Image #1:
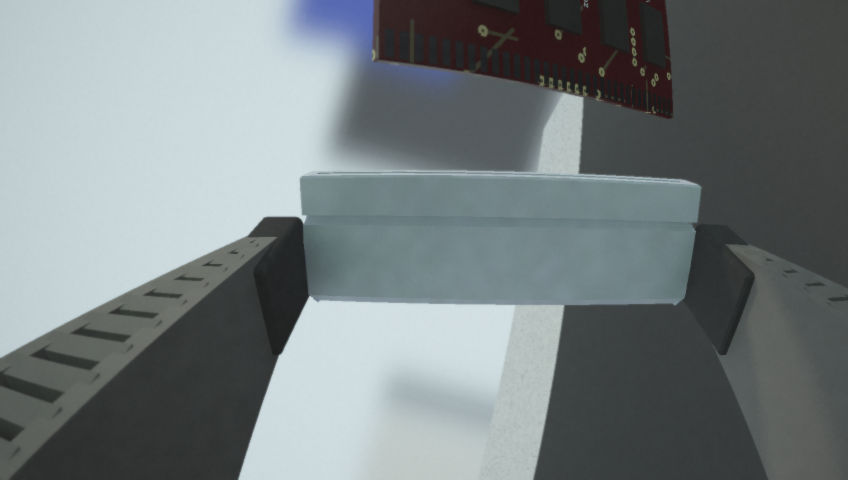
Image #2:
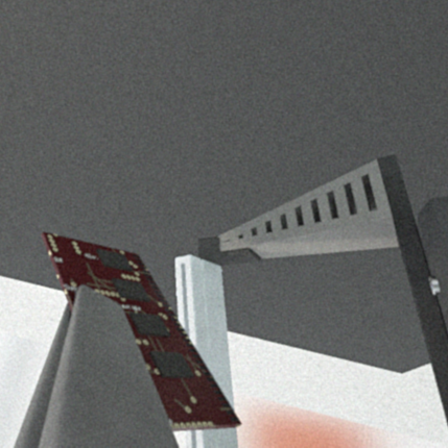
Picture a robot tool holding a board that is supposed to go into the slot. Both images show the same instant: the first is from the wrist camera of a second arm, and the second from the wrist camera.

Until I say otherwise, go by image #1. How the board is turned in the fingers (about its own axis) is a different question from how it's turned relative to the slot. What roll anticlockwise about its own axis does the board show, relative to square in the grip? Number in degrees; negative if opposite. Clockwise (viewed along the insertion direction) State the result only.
0

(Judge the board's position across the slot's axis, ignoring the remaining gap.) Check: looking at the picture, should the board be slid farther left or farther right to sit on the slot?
Farther left

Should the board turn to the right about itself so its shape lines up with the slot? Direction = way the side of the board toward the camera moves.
No

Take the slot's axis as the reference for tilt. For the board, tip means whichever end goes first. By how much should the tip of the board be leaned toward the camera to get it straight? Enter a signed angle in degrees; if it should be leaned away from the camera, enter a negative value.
-8°

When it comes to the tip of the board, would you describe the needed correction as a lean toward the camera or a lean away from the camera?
Away

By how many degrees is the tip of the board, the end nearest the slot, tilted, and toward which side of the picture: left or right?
2° to the right

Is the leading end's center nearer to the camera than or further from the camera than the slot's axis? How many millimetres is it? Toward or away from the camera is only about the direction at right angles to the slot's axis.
5.1 mm nearer

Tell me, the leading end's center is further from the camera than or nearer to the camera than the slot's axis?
Nearer
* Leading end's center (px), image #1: x=570, y=93
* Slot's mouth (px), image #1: x=508, y=173
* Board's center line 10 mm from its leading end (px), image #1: x=567, y=34
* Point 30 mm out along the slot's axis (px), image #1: x=510, y=3
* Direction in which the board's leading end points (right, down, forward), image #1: [0.00, 0.99, 0.15]
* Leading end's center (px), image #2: x=180, y=326
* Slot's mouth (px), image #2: x=188, y=358
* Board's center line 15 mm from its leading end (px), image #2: x=146, y=321
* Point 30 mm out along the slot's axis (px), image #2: x=133, y=352
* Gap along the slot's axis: 14.2 mm
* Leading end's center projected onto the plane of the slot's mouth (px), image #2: x=203, y=330
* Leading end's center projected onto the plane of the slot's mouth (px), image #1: x=566, y=181

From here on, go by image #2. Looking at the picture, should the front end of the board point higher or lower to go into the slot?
lower

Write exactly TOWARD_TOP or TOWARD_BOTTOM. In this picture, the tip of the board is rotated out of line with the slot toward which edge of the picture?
TOWARD_TOP
